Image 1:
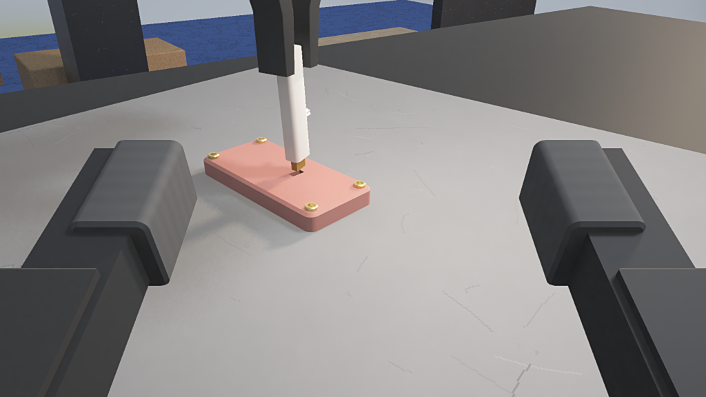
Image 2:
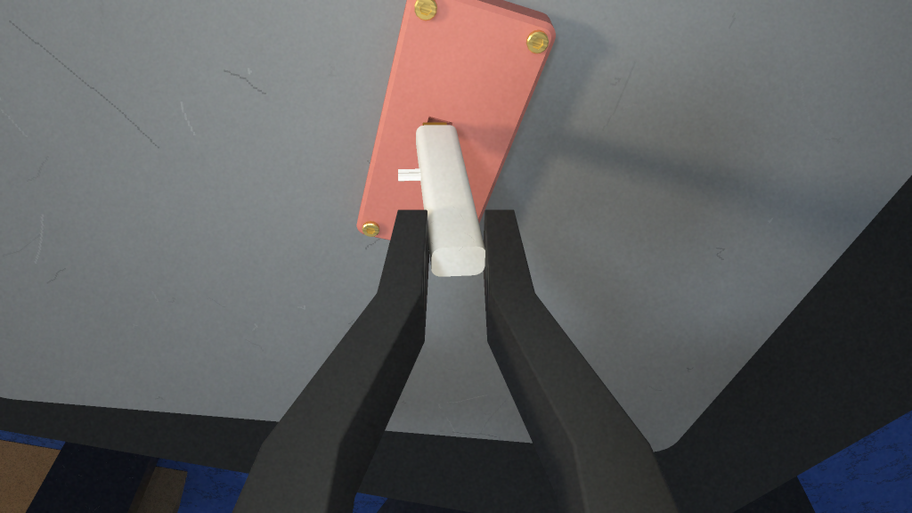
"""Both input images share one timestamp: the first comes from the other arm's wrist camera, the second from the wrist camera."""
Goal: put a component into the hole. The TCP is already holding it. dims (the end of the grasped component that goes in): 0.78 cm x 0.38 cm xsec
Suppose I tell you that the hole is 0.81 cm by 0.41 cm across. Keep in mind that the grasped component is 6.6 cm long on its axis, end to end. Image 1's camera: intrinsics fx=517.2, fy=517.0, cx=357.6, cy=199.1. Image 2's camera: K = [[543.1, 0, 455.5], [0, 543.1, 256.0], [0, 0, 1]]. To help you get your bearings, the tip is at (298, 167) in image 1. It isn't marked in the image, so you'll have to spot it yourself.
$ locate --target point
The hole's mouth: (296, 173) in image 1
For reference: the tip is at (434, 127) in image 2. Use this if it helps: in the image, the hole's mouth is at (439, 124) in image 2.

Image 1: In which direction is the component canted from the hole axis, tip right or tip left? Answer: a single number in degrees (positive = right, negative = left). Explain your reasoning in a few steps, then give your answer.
Tip at (298, 167)
50 mm back along its center line: (290, 80)
If it were straight, that would be at (295, 77)
The difference has a component of 5.3 px left
At about 2.03 px/mm, that's 5.3 / 2.03 = 2.6 mm
Its tail end leans asin(2.6 / 50) = 3° that way, so its tip points right
Answer: +3
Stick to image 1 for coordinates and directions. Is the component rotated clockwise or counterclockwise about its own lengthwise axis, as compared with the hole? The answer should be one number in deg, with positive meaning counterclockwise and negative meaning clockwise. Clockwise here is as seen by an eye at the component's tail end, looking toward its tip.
+14
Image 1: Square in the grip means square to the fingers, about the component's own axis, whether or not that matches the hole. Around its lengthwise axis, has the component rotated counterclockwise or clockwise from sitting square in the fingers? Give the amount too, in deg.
Clockwise, 3°
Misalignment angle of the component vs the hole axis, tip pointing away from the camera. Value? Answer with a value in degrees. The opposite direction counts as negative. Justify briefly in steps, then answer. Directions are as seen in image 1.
Tip at (298, 167)
50 mm back along its center line: (290, 80)
If it were straight, that would be at (295, 77)
The difference has a component of 2.3 px closer to the camera
At about 0.56 px/mm, that's 2.3 / 0.56 = 4.1 mm
Its tail end leans asin(4.1 / 50) = 5° that way, so its tip points farther from the camera
Answer: +5
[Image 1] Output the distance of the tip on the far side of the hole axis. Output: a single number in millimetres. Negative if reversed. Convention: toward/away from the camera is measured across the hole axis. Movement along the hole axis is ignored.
+1.0
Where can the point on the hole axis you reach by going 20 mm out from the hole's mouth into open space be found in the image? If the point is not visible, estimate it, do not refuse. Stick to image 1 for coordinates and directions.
(295, 139)
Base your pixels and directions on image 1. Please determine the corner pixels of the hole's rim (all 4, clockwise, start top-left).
(288, 174), (299, 169), (304, 172), (293, 176)
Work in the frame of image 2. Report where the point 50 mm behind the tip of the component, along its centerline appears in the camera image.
(451, 221)
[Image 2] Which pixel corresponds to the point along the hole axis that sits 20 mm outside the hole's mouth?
(438, 156)
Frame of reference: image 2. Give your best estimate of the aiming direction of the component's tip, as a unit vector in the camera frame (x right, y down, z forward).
[-0.12, -0.66, 0.74]
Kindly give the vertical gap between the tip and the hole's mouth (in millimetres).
2.7 mm
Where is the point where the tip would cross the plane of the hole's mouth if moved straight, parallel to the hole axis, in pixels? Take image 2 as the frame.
(434, 123)
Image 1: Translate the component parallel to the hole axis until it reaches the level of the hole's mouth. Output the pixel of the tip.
(298, 172)
